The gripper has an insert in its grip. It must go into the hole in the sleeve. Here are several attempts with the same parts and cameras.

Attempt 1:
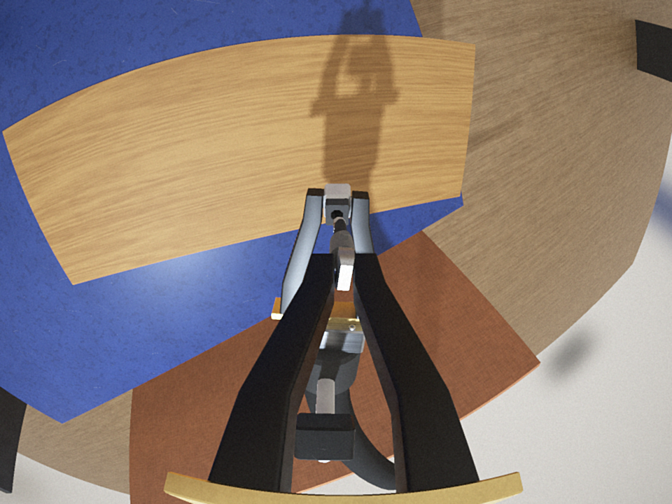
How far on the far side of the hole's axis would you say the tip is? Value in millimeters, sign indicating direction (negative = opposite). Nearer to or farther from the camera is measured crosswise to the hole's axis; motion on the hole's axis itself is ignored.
-2.7

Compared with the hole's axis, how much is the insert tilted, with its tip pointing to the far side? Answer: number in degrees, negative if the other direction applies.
5

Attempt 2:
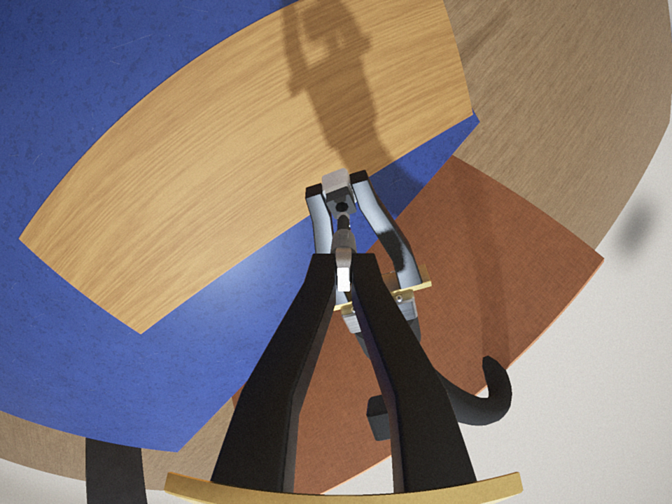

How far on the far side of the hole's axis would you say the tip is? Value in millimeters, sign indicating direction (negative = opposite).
-0.2

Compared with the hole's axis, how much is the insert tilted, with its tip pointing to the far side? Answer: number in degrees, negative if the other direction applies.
10

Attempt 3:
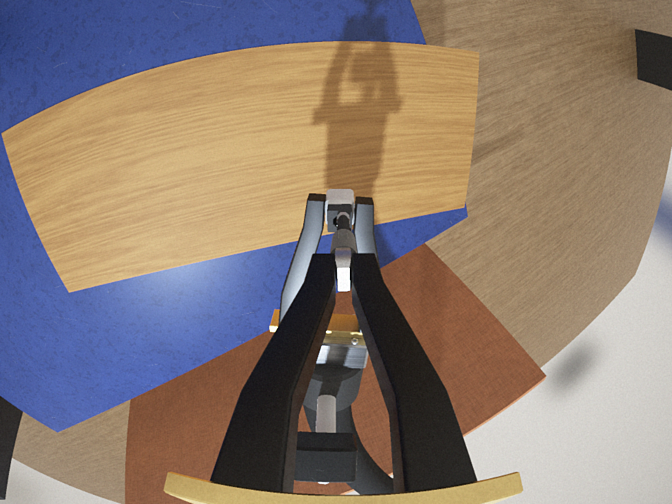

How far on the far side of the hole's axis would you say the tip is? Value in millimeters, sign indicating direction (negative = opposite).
-3.3

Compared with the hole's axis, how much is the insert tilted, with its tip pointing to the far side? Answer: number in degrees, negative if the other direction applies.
-2

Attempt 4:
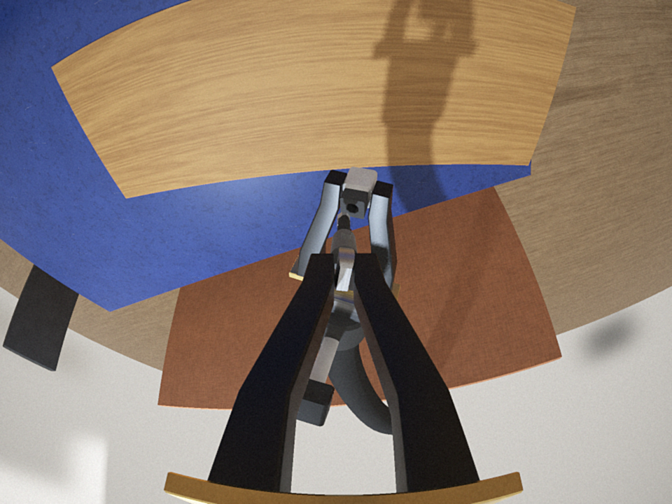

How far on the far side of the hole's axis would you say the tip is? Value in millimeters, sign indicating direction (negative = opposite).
1.0

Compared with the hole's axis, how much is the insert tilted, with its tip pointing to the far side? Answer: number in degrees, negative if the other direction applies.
22

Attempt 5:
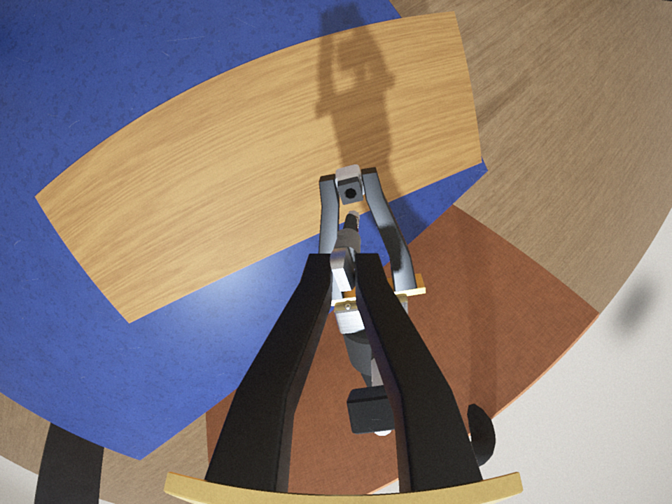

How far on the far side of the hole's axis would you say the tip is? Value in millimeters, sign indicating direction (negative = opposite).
-1.2

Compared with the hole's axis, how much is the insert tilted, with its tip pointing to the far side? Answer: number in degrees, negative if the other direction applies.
-1

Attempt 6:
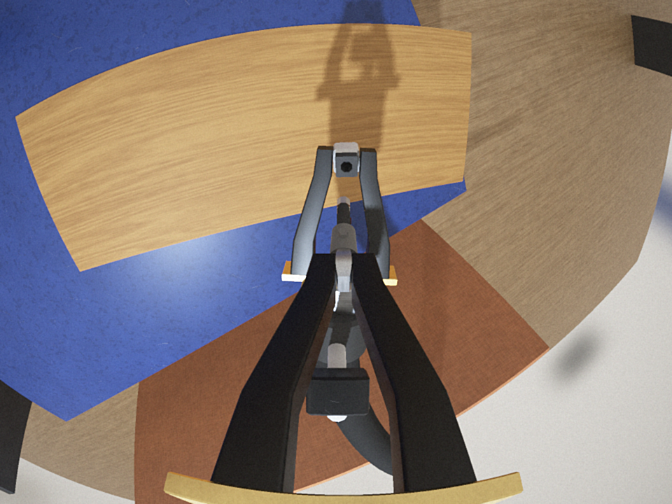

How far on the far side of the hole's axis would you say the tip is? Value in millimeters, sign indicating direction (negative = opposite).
4.9

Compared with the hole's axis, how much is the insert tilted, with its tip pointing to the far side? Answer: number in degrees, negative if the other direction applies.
-16

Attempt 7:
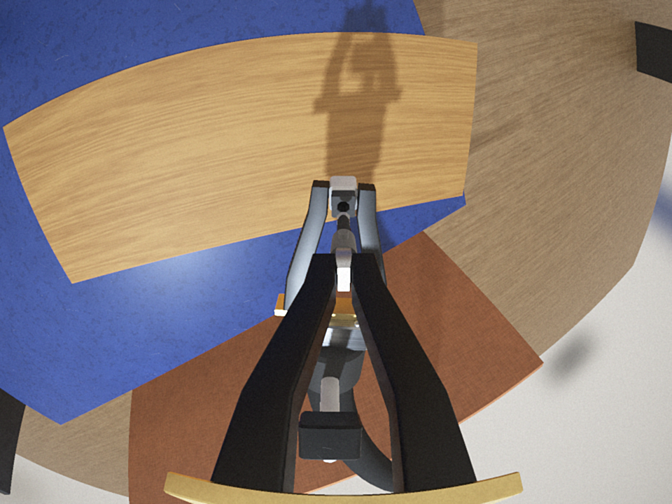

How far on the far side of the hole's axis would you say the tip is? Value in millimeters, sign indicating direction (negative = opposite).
0.0

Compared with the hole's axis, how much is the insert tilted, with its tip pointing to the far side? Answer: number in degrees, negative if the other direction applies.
0

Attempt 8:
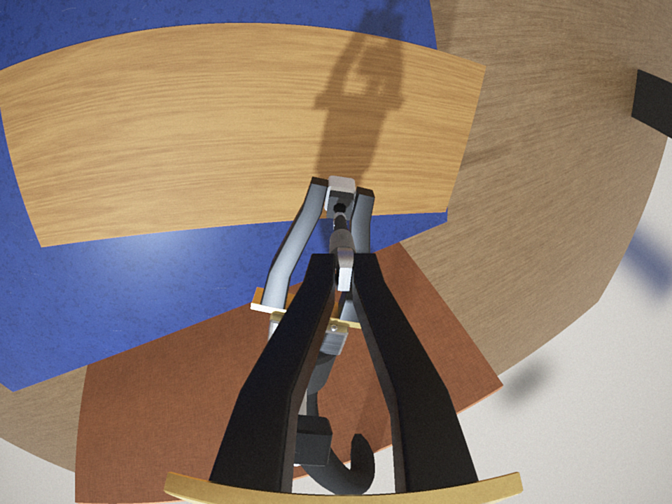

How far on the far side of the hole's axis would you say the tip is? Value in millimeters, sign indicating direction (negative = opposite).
1.3

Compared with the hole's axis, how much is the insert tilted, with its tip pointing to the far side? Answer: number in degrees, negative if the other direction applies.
0
